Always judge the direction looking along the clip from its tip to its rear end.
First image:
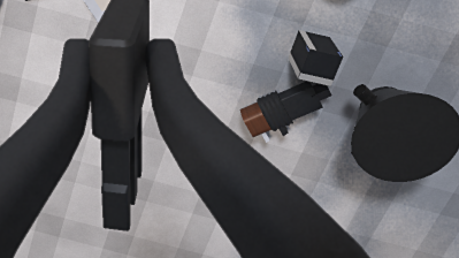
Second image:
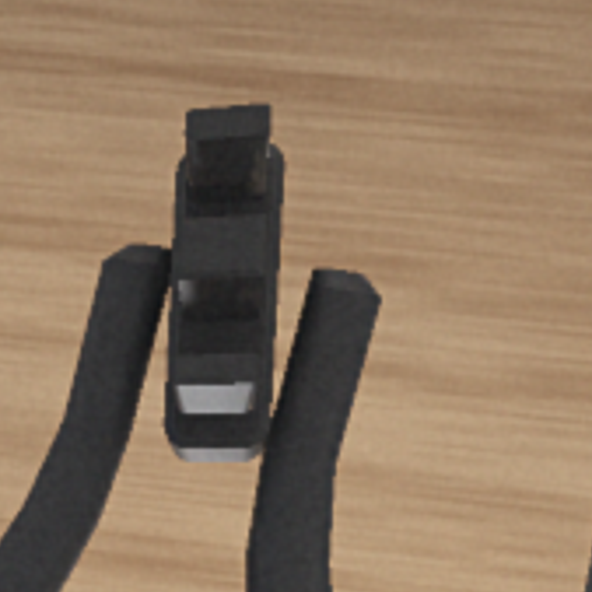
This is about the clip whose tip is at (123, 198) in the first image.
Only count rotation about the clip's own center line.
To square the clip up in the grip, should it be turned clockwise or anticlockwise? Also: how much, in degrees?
11.2° clockwise
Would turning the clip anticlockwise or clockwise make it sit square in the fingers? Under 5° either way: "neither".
clockwise
